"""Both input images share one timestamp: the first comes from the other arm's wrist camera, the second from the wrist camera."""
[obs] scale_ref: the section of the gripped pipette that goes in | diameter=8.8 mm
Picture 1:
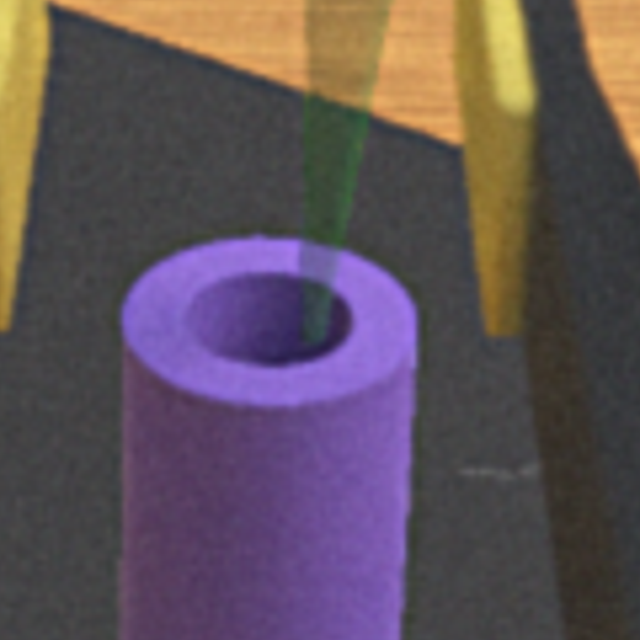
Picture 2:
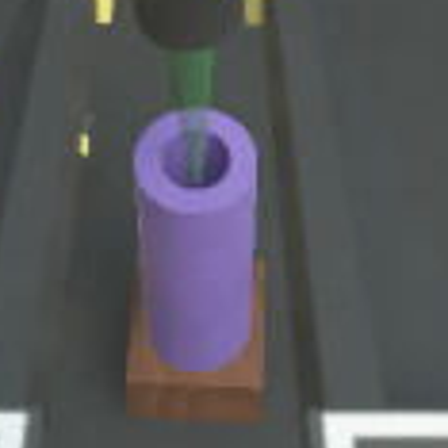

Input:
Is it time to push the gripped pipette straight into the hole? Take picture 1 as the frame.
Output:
No. Swing the gripped pipette's rear end 3 degrees left and 5 degrees farther from the camera, pivoting on its lower end. Shift the gripped pipette 3.2 mm left and 3.7 mm farther from the camera. Then guide it straight in.
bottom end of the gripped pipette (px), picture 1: (311,337)
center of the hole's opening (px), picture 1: (269,318)
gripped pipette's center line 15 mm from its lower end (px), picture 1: (329,176)
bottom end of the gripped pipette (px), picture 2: (195,179)
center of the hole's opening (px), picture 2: (195,159)
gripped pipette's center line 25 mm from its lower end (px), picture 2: (192,106)
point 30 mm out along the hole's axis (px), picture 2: (194,53)
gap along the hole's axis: 0.9 mm
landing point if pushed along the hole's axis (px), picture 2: (196,182)
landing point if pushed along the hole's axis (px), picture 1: (311,347)
